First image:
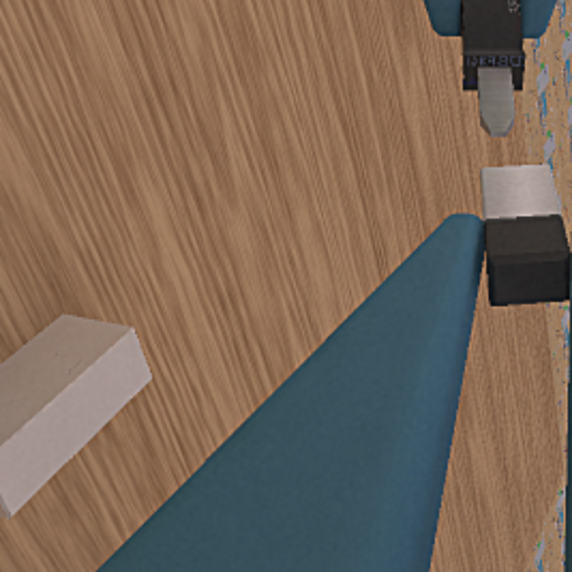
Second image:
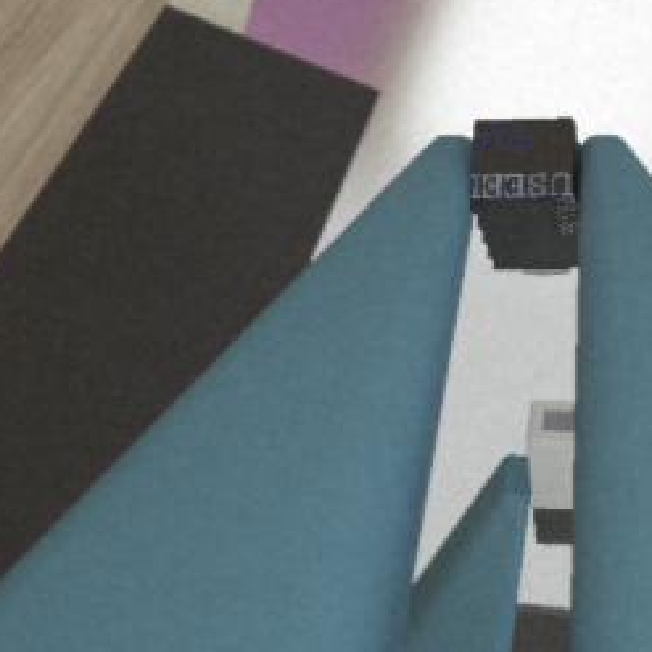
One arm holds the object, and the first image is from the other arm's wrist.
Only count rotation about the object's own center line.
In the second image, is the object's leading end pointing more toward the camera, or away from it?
Away
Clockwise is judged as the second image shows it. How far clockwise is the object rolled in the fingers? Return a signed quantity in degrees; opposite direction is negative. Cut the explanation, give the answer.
-1
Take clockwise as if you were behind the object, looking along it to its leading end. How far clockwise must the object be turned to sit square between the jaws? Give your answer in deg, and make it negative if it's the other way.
1
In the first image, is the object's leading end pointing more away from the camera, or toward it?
Toward
